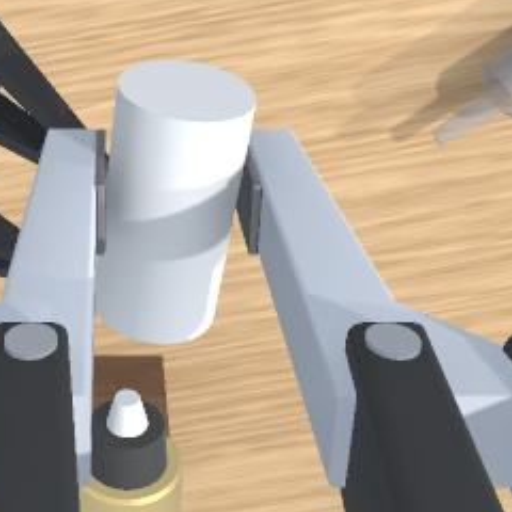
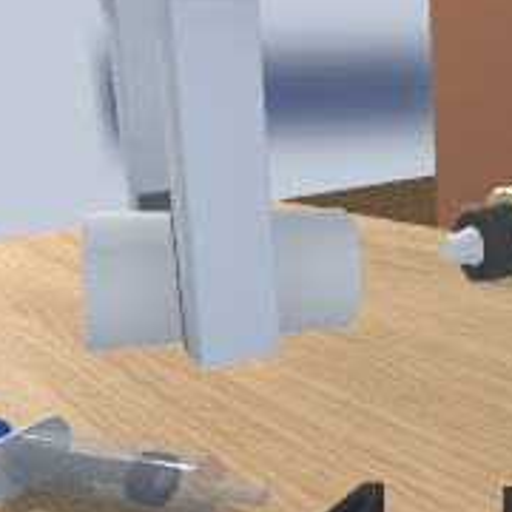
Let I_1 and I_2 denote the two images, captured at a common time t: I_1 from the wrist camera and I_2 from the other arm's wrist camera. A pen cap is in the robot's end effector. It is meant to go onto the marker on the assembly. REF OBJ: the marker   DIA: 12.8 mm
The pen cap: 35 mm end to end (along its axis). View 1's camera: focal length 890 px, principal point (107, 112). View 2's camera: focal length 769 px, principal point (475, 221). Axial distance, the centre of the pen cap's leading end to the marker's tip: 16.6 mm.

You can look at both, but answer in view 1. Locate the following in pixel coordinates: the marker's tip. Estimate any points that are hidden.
(127, 397)

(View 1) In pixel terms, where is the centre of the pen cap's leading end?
(153, 303)

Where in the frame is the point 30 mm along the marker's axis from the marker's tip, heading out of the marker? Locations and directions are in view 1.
(129, 224)

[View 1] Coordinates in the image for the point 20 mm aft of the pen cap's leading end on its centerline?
(171, 188)

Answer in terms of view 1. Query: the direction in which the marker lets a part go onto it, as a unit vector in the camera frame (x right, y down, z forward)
[0.00, 0.93, 0.37]

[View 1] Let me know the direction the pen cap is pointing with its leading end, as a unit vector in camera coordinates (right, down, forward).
[-0.10, 0.88, 0.46]

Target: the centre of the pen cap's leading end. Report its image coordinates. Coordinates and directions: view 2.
(342, 267)

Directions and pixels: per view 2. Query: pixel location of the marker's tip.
(447, 250)

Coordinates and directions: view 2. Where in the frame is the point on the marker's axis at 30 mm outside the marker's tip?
(264, 284)

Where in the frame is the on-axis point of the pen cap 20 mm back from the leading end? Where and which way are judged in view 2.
(205, 275)

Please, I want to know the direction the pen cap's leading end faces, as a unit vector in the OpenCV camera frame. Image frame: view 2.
[0.87, -0.03, 0.48]

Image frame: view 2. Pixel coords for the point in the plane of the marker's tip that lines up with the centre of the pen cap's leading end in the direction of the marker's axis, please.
(435, 250)

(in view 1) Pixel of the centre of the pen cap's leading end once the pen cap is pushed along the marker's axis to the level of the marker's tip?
(151, 395)

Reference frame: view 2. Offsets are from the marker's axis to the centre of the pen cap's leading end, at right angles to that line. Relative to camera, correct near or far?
Near

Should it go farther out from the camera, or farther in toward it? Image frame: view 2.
Farther in toward the camera, 3.7 mm.

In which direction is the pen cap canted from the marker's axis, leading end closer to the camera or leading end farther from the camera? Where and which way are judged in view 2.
closer

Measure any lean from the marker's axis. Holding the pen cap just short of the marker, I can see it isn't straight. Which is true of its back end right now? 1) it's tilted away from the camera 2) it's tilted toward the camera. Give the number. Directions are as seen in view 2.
1

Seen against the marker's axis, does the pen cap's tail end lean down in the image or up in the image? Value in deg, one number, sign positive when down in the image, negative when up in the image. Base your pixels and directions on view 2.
-7

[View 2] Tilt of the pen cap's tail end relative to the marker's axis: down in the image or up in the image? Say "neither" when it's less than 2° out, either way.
up

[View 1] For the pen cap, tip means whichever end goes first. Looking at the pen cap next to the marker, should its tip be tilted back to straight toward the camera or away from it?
Its tip should be tilted back toward the camera.

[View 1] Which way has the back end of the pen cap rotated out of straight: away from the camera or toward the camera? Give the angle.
Toward the camera, 5°
